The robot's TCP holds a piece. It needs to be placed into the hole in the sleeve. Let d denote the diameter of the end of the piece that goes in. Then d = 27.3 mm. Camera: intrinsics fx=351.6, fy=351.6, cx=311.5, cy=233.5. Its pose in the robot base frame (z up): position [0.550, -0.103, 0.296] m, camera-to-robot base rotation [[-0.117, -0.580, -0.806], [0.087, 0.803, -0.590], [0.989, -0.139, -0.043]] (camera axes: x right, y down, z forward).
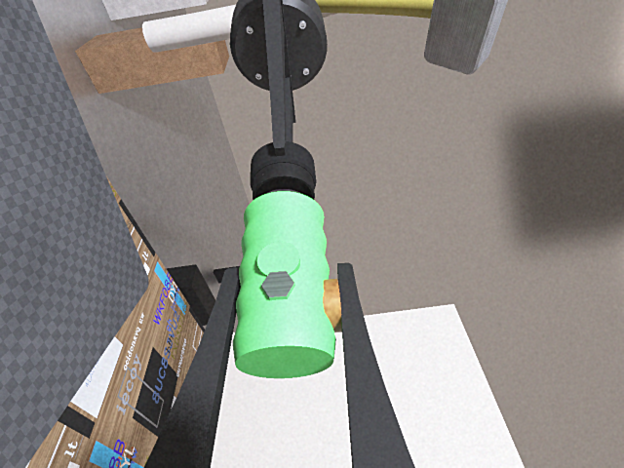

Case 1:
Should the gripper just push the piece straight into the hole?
Yes. It's lined up and straight, so slide it straight in.
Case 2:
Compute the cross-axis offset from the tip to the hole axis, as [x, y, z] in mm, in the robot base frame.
[0.1, 0.0, 0.1]
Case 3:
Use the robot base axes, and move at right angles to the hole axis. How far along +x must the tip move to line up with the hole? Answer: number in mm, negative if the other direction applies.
0
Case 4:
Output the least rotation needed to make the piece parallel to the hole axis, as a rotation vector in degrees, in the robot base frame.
[1, 0, 2]
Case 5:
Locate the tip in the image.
(284, 207)
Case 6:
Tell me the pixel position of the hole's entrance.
(283, 198)
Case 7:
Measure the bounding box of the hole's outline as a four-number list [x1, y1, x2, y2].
[255, 177, 311, 216]
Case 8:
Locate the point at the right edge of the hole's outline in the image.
(312, 197)
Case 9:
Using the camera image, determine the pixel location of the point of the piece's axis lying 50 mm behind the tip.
(284, 299)
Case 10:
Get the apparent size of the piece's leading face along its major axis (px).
53 px
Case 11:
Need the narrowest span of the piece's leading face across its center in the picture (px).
36 px
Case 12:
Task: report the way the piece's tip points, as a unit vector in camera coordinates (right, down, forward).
[-0.05, -0.79, 0.62]
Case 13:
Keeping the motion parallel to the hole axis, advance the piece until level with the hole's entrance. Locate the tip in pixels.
(283, 198)
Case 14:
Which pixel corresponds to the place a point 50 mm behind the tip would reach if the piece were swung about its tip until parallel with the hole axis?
(287, 301)
